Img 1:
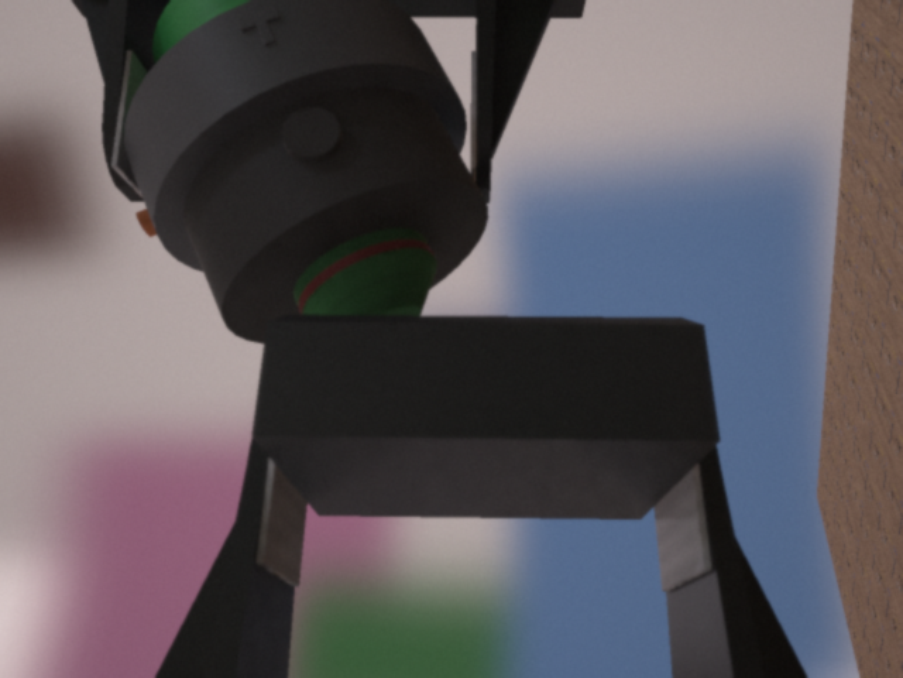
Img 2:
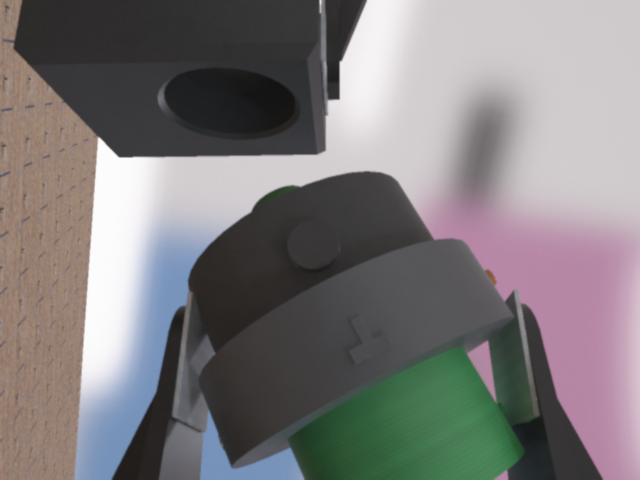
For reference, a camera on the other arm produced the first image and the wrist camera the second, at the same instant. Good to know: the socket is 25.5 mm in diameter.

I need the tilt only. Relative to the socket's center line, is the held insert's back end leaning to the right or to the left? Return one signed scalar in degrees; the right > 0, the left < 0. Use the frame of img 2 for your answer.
25
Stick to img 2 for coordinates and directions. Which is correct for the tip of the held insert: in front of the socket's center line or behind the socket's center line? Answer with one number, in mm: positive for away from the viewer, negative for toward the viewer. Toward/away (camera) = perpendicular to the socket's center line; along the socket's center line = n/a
15
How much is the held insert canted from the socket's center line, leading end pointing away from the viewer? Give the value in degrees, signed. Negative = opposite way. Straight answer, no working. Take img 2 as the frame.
11
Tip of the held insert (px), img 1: [387, 326]
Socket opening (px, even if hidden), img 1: [426, 366]
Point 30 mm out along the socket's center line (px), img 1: [432, 189]
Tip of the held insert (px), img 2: [277, 202]
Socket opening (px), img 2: [230, 108]
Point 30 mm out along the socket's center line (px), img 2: [223, 256]
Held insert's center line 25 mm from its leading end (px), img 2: [329, 302]
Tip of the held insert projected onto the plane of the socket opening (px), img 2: [279, 144]
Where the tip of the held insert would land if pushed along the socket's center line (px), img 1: [383, 405]
